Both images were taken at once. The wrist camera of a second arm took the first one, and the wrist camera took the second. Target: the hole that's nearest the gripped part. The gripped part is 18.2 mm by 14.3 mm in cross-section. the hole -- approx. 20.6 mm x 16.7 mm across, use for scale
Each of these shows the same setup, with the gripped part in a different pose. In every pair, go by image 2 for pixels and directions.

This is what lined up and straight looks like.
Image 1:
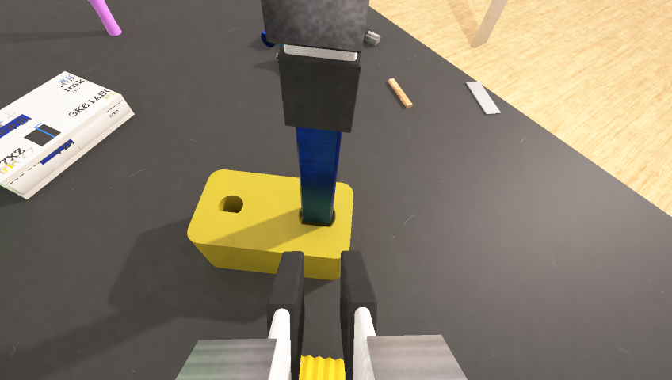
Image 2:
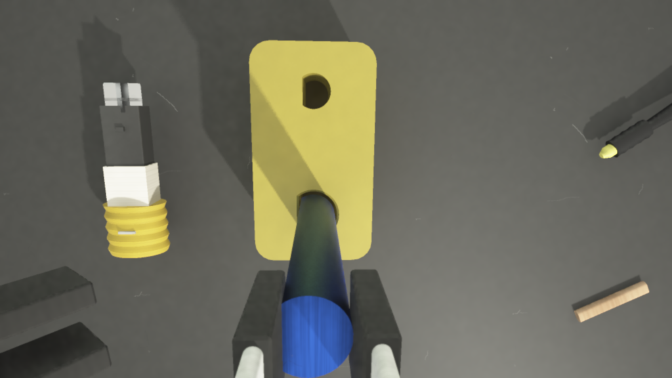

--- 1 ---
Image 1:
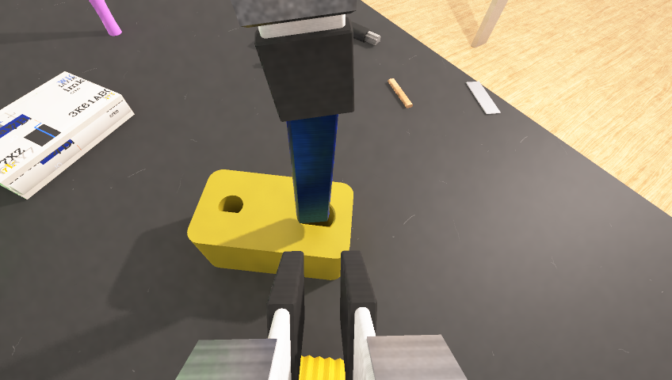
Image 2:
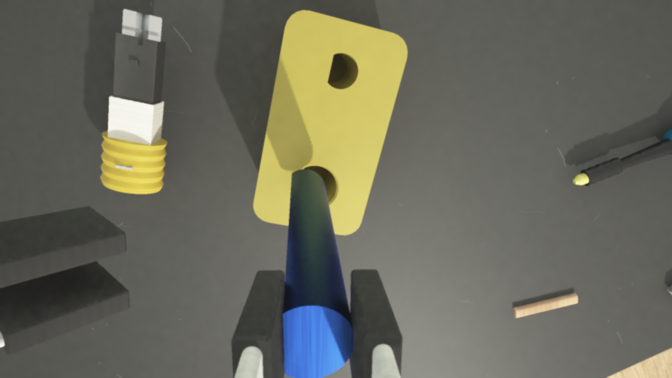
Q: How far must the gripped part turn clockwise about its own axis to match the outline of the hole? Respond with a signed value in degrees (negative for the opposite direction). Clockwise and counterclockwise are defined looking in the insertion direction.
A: 12.2

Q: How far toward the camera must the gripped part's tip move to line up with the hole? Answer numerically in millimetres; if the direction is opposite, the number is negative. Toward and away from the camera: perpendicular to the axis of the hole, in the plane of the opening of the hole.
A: -3

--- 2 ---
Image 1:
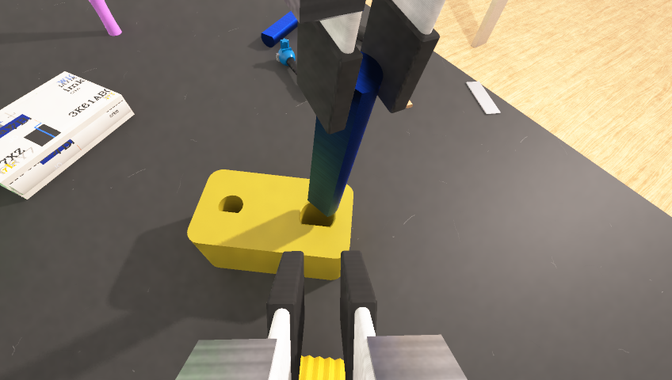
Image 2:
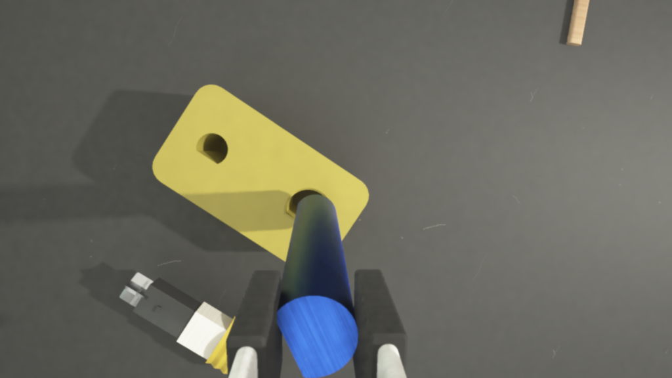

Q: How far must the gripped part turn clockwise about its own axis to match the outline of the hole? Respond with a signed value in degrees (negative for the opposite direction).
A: -33.7

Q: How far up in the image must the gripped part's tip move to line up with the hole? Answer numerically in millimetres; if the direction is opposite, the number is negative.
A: 0

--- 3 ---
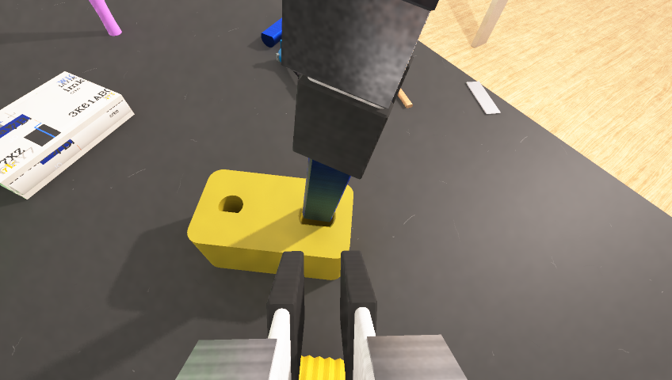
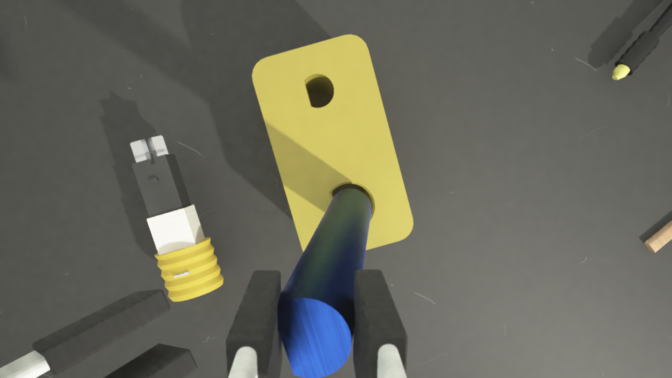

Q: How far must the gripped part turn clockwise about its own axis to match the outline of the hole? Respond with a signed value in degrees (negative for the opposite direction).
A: 0.2

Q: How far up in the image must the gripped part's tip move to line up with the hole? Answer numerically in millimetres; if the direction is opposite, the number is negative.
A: 0

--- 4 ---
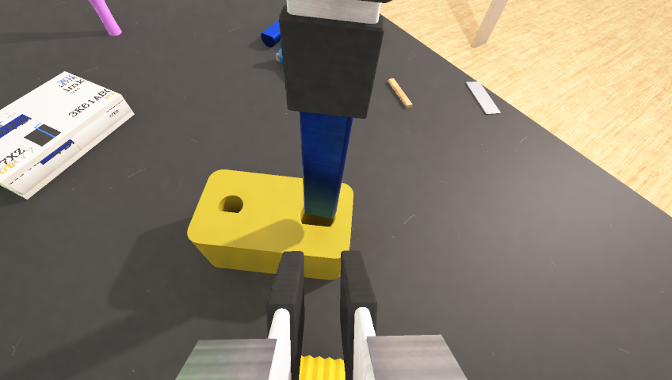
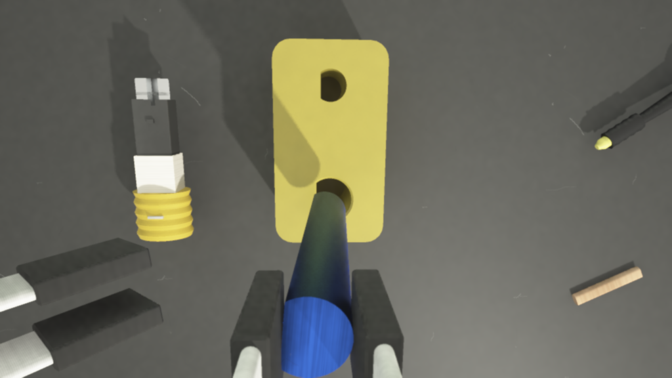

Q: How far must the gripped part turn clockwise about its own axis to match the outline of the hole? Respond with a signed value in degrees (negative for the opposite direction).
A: -5.0

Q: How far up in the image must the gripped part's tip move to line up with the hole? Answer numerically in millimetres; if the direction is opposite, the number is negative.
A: 2

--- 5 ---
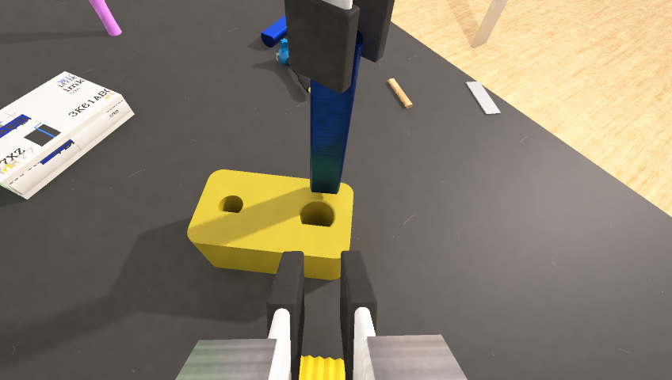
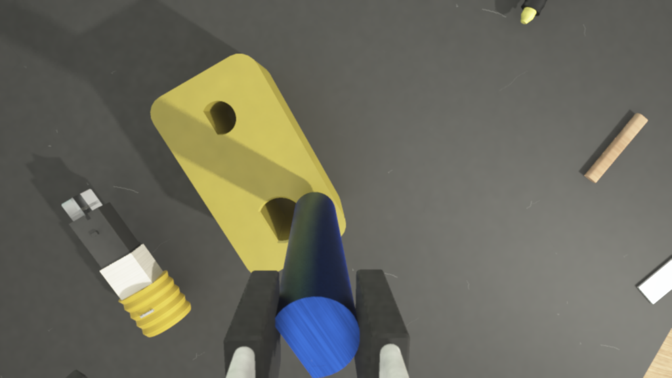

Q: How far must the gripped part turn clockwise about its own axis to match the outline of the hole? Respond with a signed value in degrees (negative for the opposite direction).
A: 2.4

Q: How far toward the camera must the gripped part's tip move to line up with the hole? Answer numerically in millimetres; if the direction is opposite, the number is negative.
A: -8
